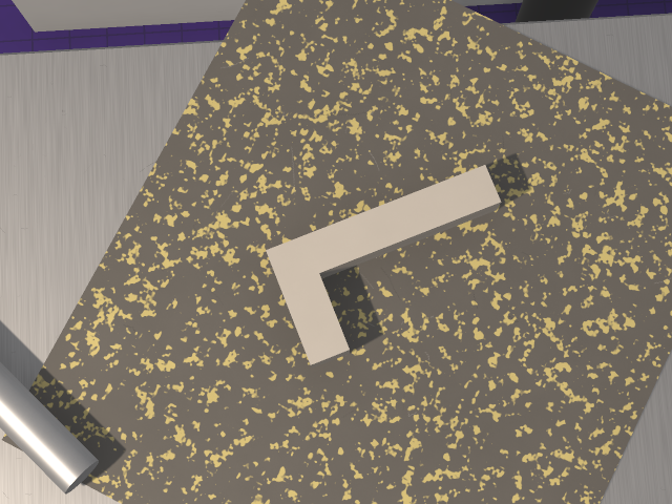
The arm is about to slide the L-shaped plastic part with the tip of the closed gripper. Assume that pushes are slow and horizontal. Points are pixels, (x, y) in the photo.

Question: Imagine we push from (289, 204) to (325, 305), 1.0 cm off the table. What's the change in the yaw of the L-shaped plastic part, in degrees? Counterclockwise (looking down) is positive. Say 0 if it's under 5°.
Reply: 31
